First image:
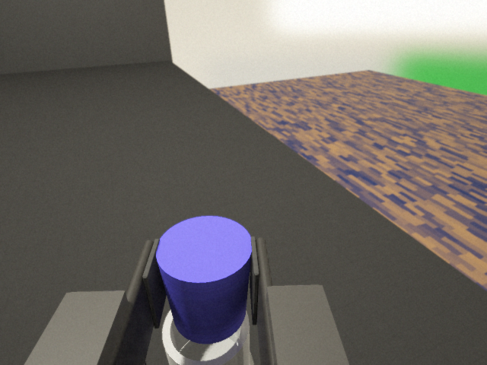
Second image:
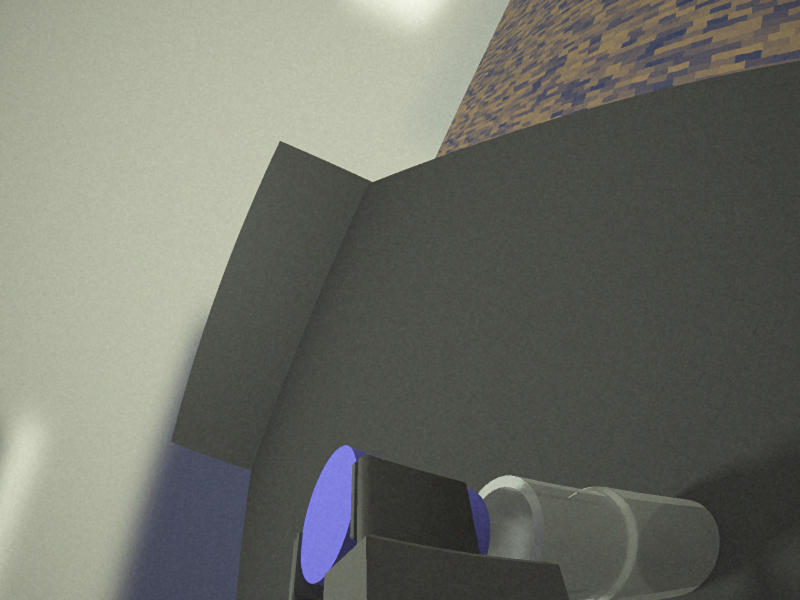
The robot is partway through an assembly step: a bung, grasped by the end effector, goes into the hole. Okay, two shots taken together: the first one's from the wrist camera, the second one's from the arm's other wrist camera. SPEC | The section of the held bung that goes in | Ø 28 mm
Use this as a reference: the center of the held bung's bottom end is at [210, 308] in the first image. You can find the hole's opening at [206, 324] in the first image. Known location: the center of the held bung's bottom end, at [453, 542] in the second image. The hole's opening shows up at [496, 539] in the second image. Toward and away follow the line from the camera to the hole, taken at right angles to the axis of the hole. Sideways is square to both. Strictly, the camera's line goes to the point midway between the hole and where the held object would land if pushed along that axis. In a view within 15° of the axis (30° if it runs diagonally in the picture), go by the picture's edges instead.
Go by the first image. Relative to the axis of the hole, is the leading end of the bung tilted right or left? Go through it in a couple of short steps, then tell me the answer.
Leading end at [210, 308]
30 mm back along its center line: [205, 246]
If it were straight, that would be at [202, 247]
The difference has a component of 3.1 px right
At about 3.25 px/mm, that's 3.1 / 3.25 = 1.0 mm
Its rear end leans asin(1.0 / 30) = 2° that way, so its leading end points left
So: left

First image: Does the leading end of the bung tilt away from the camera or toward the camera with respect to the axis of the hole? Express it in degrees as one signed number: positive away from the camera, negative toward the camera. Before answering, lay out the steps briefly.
Leading end at [210, 308]
30 mm back along its center line: [205, 246]
If it were straight, that would be at [202, 247]
The difference has a component of 0.5 px away from the camera
At about 2.21 px/mm, that's 0.5 / 2.21 = 0.2 mm
Its rear end leans asin(0.2 / 30) = 0° that way
So: 0

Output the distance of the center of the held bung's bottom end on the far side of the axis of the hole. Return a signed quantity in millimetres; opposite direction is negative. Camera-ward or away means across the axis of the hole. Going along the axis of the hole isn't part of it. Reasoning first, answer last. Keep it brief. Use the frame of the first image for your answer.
The first image: leading end at [210, 308], hole at [206, 324]
The second image: leading end at [453, 542], hole at [496, 539]
Let g be the gap along the axis, d the offset away from the first image's camera, and s the offset to the right in the first image
s ≈ 2.2 mm
In the first image it looks 4.7 mm out along the axis: 0.56 g + 0.83 d - 0.01 s = 4.7
In the second image it looks 9.5 mm out along the axis: 0.79 g + 0.42 d - 0.43 s = 9.5
Solving: g = 15.9 mm, d = -5.0 mm
So: -5.0

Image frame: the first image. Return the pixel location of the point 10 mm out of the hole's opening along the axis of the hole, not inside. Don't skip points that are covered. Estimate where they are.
[203, 308]

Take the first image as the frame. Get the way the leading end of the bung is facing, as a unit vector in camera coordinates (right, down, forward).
[-0.01, 0.87, 0.50]

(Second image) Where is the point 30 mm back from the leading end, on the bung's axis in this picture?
[329, 514]

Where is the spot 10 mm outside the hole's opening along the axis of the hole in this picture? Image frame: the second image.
[464, 535]

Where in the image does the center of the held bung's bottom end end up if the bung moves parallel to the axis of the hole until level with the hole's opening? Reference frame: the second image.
[507, 548]

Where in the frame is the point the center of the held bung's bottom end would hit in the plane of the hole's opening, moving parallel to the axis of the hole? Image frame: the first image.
[213, 334]

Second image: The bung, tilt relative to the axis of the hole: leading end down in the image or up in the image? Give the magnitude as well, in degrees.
down, 2°

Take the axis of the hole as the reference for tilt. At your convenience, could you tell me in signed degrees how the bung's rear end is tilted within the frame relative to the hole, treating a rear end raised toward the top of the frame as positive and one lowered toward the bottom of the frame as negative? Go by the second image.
+2°
